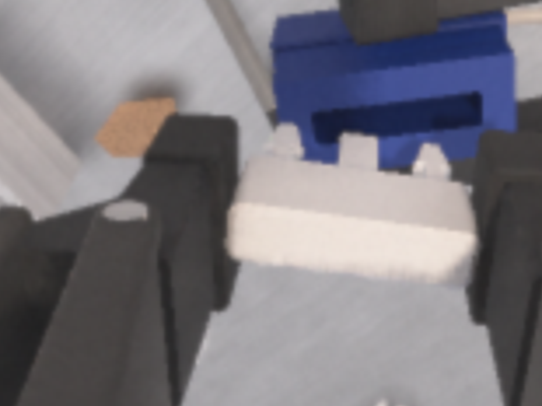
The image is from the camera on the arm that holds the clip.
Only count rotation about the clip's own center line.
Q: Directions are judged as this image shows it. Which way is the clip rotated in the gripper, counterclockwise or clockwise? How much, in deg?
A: clockwise, 5°
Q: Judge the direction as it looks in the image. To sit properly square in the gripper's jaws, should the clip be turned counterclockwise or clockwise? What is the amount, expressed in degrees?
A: counterclockwise, 5°
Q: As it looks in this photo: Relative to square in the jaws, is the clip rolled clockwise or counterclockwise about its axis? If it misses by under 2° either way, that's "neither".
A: clockwise
